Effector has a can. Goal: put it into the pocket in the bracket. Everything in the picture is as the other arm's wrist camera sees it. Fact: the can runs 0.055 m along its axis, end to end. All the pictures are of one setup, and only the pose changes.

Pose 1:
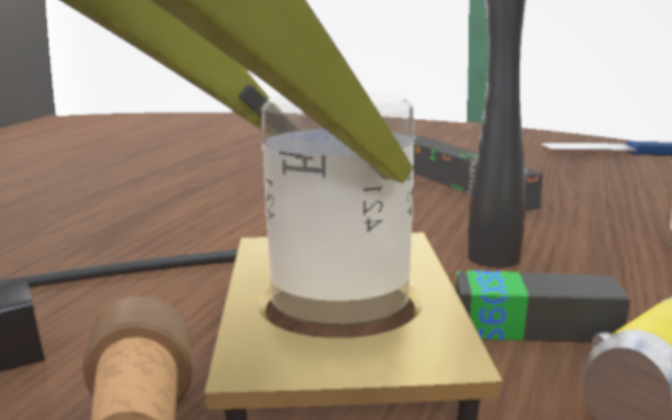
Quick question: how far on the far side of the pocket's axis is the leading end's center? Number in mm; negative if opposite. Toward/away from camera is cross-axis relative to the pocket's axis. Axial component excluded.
0.0

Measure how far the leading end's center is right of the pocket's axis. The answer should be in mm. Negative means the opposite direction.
0.0
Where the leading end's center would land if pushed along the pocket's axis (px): (340, 300)

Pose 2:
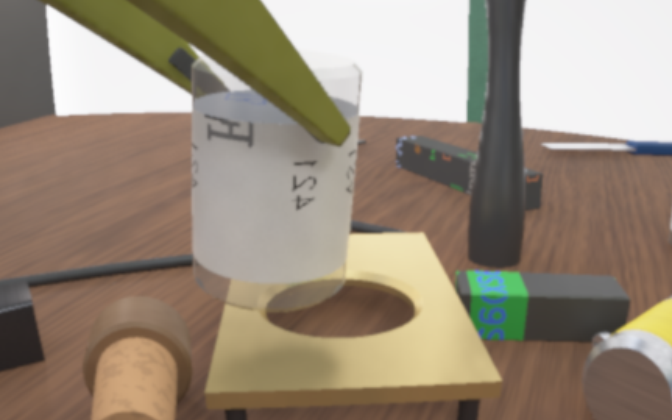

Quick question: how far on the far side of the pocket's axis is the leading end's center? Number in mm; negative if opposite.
-12.1

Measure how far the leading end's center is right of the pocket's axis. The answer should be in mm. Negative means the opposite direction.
-18.4
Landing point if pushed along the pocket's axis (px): (272, 321)

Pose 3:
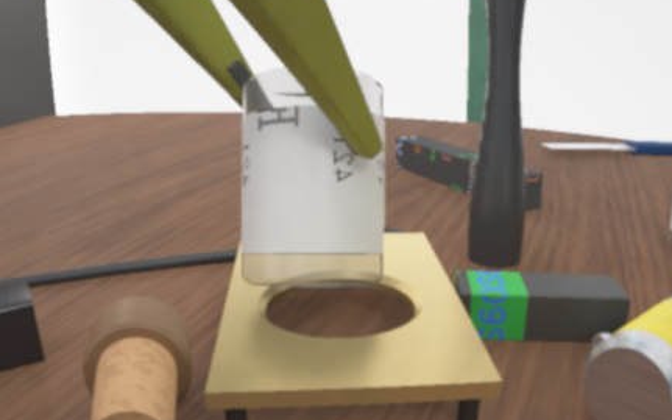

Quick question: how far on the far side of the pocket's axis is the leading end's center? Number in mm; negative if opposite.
-3.0

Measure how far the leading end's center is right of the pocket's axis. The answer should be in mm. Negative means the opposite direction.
-7.5
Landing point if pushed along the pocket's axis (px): (312, 305)

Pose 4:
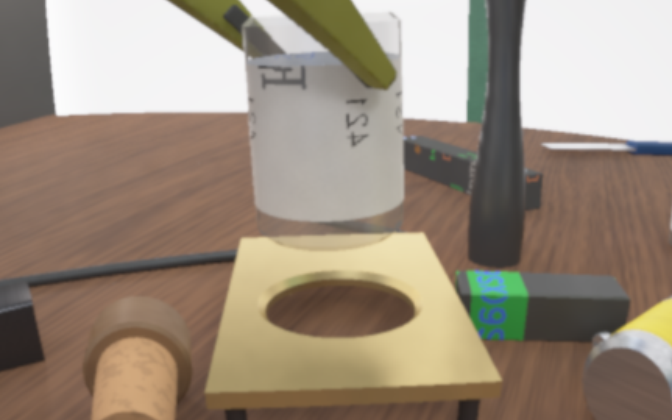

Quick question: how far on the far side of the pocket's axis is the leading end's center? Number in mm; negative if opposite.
-1.4

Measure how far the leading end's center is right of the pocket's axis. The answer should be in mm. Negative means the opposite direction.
-2.3
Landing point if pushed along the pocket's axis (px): (331, 302)

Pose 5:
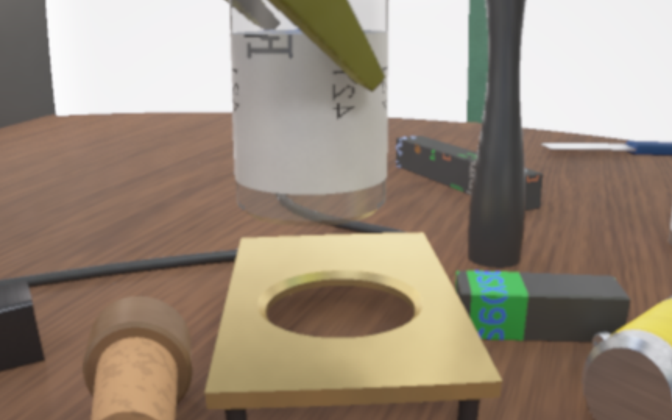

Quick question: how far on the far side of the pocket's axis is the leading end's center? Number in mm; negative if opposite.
-2.9

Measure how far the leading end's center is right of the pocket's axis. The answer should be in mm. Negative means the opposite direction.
-7.2
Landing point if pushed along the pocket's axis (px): (314, 305)
